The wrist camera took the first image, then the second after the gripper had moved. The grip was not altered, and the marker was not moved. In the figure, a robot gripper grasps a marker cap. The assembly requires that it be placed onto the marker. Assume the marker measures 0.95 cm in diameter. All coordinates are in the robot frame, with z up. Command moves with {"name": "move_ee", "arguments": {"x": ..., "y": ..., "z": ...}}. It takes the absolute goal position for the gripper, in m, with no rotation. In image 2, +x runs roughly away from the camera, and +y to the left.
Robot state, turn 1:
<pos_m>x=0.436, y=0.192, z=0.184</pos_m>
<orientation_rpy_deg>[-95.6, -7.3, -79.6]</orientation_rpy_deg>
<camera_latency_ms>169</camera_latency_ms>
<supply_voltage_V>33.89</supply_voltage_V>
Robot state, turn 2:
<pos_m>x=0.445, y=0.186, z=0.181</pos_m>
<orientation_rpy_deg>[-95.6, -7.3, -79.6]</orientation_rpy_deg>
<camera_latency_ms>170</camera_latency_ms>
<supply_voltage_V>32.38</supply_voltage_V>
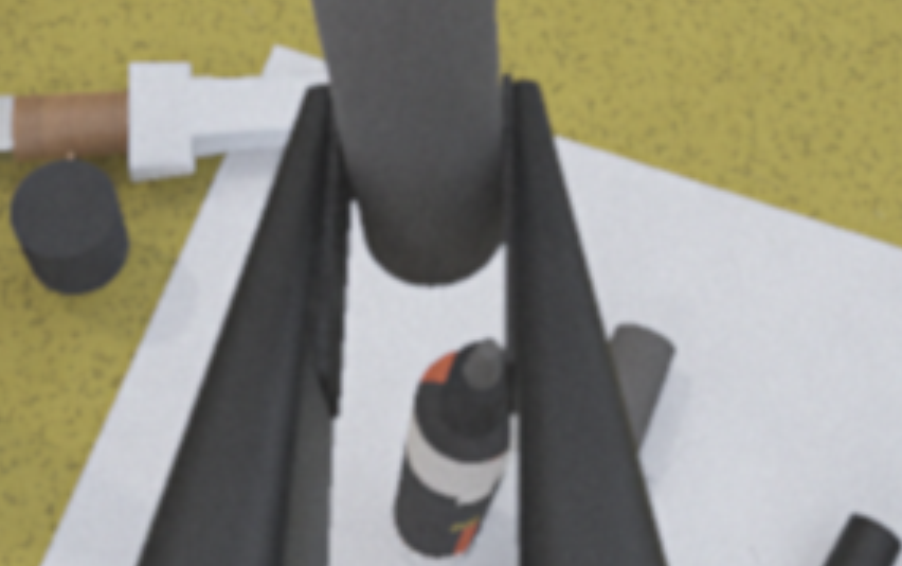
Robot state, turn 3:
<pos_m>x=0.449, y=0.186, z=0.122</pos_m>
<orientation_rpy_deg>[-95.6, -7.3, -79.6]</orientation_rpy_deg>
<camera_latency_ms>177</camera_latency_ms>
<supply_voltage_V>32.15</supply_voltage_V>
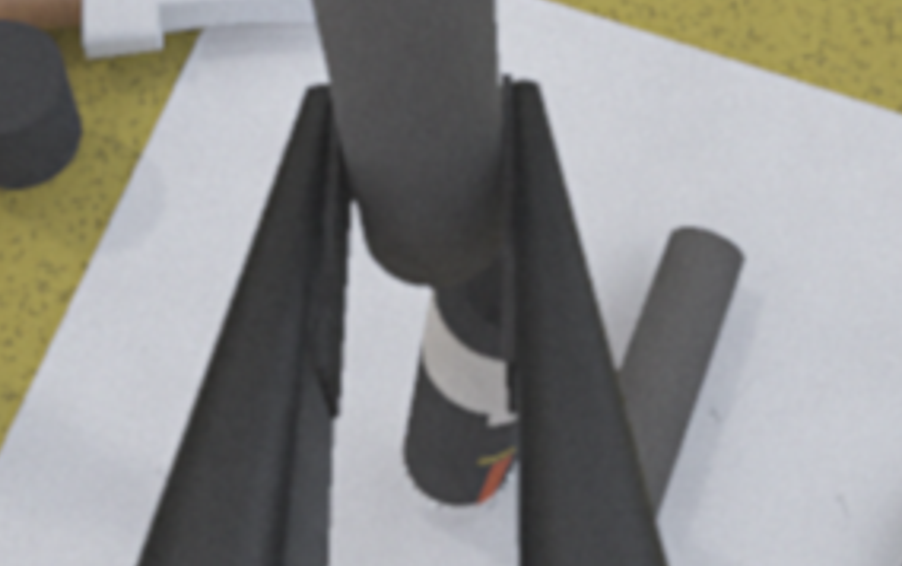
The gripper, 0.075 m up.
{"name": "move_ee", "arguments": {"x": 0.449, "y": 0.186, "z": 0.197}}
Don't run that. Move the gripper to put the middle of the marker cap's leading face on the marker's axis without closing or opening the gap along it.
{"name": "move_ee", "arguments": {"x": 0.455, "y": 0.177, "z": 0.122}}
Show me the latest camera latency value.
177 ms
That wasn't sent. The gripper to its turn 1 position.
{"name": "move_ee", "arguments": {"x": 0.436, "y": 0.192, "z": 0.184}}
